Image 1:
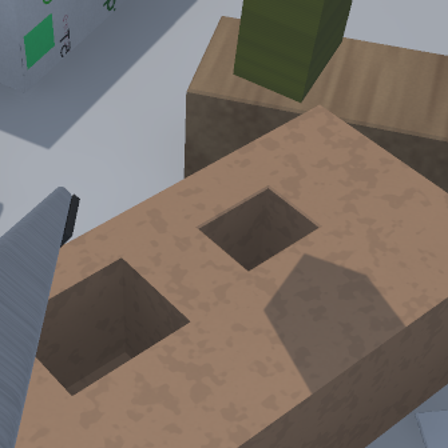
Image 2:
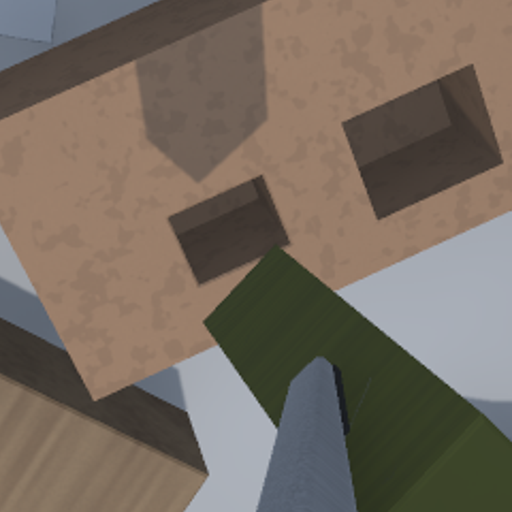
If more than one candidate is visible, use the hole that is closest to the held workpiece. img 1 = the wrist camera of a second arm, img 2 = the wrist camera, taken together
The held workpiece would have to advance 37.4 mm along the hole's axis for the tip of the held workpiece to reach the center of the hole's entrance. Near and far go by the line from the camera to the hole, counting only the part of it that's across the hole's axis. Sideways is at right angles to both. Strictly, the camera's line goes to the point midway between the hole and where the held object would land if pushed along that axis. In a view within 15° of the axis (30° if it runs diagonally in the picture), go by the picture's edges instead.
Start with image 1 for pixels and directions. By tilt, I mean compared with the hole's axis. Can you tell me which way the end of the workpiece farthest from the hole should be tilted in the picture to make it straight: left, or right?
Left
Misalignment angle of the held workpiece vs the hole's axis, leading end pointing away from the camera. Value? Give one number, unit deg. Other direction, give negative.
8
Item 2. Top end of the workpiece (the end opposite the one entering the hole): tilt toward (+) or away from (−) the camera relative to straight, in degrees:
8°
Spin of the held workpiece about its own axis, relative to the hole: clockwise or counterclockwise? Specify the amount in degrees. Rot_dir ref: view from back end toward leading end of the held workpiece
Counterclockwise, 22 degrees
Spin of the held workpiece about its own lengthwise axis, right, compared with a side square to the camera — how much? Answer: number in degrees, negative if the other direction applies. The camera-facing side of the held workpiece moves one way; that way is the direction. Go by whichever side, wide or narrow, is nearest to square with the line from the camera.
-17
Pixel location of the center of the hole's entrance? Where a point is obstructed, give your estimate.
[259, 226]
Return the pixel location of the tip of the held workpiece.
[287, 60]
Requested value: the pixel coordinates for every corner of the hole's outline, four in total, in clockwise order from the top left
[198, 227], [268, 186], [319, 226], [248, 269]
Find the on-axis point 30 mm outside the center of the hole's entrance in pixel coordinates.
[273, 97]
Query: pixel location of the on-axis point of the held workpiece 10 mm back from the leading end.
[297, 10]
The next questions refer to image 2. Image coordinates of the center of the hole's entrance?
[230, 231]
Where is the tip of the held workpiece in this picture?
[266, 308]
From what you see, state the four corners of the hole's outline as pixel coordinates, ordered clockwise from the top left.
[167, 218], [262, 175], [291, 244], [199, 286]
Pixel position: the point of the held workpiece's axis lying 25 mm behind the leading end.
[306, 351]
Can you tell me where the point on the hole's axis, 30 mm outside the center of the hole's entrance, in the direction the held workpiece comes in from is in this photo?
[266, 292]
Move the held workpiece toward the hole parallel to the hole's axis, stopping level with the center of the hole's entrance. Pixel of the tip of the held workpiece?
[221, 228]
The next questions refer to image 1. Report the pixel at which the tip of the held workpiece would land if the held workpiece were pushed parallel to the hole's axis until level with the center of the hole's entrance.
[267, 227]
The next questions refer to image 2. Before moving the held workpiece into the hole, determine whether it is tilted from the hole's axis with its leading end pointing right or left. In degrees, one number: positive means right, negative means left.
-4
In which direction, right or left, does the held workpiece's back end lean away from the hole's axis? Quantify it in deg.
Right, 4 degrees
